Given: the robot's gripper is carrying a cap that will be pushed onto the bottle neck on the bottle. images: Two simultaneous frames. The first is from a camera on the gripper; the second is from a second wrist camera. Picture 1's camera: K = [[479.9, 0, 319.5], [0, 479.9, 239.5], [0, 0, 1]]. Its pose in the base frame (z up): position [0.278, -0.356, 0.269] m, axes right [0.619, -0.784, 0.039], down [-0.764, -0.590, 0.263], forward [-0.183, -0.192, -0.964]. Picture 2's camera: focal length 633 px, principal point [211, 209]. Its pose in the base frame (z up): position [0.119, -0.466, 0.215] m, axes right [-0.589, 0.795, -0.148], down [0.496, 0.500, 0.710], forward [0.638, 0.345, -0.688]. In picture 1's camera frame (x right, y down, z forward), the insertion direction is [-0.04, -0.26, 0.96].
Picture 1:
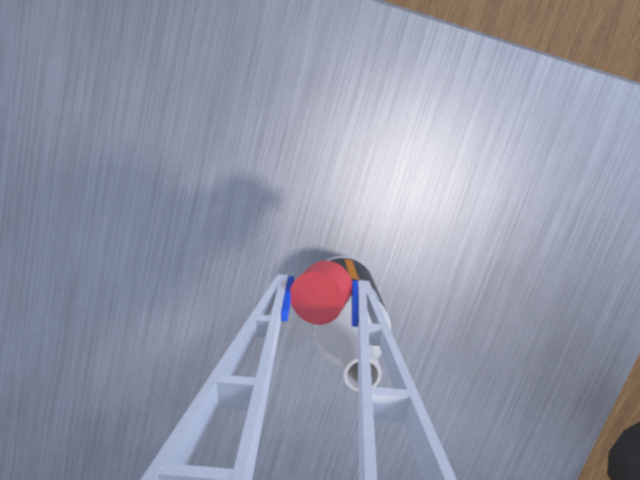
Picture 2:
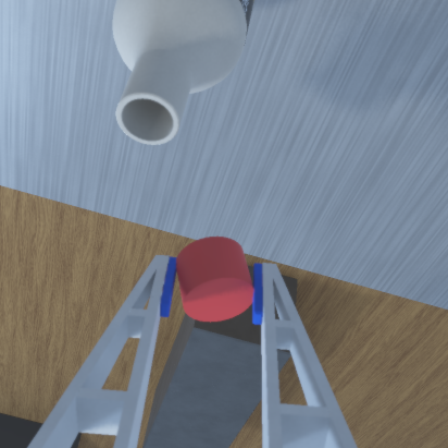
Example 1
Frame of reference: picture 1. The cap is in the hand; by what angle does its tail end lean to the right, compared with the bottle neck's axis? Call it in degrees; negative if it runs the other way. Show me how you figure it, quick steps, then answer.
Leading end at [327, 285]
10 mm back along its center line: [319, 294]
If it were straight, that would be at [329, 295]
The difference has a component of 9.1 px to the left
At about 2.93 px/mm, that's 9.1 / 2.93 = 3.1 mm
Its tail end leans asin(3.1 / 10) = 18° that way, so its leading end points to the right
Final answer: -18

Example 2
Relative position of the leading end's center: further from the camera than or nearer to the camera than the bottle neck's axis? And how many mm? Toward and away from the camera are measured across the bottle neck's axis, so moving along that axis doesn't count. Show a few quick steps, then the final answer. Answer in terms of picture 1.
Picture 1: leading end at [327, 285], bottle neck at [362, 375]
Picture 2: leading end at [209, 258], bottle neck at [147, 120]
Let g be the gap along the axis, d the offset away from picture 1's camera, and s the offset to the right in picture 1
s ≈ -6.3 mm
In picture 1 it looks -33.0 mm out along the axis: 0.53 g + 0.85 d + 0.03 s = -33.0
In picture 2 it looks 29.0 mm out along the axis: 0.65 g - 0.64 d + 0.41 s = 29.0
Solving: g = 6.6 mm, d = -42.7 mm
Final answer: 42.7 mm nearer

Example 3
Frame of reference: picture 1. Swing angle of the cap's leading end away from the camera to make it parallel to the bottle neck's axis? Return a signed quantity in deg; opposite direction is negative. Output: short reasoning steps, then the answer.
Leading end at [327, 285]
10 mm back along its center line: [319, 294]
If it were straight, that would be at [329, 295]
The difference has a component of 2.2 px nearer to the camera
At about 2.74 px/mm, that's 2.2 / 2.74 = 0.8 mm
Its tail end leans asin(0.8 / 10) = 5° that way, so its leading end points further from the camera
Final answer: -5

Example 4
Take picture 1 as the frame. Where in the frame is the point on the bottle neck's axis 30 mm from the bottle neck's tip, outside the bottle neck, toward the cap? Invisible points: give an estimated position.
[373, 422]

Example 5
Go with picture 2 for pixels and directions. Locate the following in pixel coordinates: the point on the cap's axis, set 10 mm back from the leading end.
[216, 288]

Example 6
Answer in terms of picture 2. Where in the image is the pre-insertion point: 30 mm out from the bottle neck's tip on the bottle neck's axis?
[115, 211]

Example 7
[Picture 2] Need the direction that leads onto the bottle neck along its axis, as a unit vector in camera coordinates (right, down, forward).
[0.15, -0.71, 0.69]

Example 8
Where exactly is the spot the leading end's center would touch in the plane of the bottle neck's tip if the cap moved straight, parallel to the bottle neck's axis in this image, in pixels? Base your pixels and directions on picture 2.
[213, 240]

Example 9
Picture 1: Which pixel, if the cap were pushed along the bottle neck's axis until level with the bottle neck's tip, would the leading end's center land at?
[326, 279]
